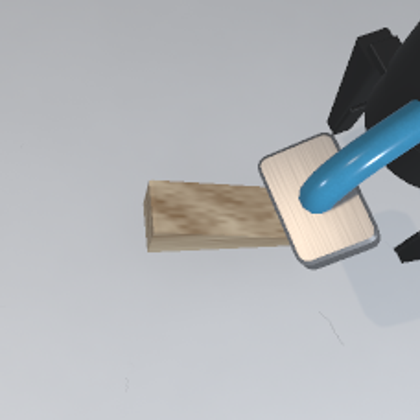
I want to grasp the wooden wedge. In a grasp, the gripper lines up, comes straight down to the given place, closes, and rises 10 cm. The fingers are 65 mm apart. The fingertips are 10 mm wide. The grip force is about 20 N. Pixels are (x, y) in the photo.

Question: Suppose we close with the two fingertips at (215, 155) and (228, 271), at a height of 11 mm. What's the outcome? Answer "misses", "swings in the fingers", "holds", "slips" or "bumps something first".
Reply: holds
